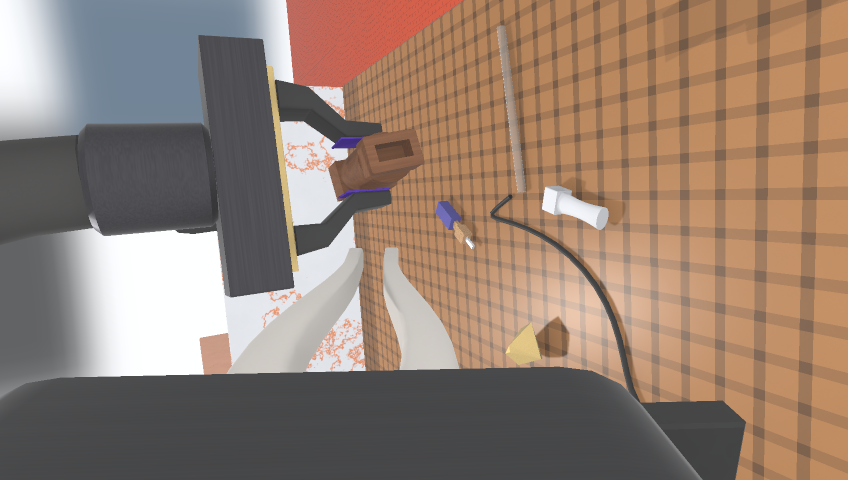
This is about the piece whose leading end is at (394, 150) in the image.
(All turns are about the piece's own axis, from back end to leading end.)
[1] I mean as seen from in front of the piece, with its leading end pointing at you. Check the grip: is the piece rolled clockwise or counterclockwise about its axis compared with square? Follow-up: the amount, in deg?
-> counterclockwise, 8°
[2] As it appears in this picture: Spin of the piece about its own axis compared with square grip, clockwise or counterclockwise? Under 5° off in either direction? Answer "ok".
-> counterclockwise
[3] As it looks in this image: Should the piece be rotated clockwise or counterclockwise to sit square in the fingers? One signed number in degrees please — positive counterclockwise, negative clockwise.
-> -8
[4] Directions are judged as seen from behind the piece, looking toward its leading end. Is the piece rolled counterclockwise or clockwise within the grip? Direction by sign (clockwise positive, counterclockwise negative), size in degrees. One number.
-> 8
